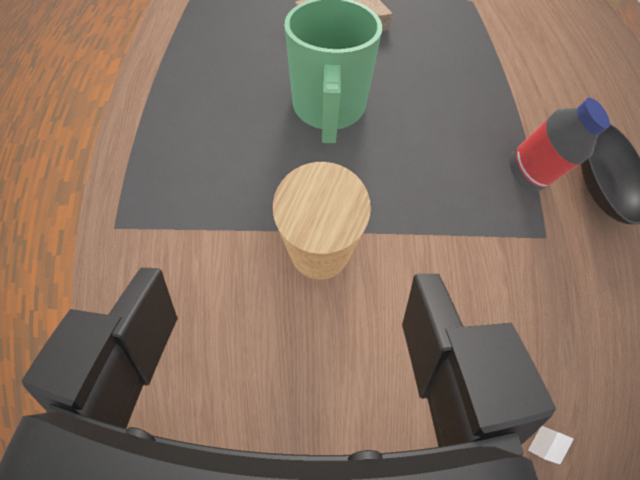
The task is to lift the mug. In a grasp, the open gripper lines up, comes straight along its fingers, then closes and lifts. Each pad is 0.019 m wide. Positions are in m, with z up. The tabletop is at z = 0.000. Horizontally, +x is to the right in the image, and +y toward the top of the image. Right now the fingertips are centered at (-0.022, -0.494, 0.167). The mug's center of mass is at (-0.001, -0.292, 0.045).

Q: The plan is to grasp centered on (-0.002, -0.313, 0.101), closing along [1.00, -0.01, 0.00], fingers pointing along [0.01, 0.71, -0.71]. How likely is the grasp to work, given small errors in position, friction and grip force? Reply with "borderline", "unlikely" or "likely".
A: unlikely
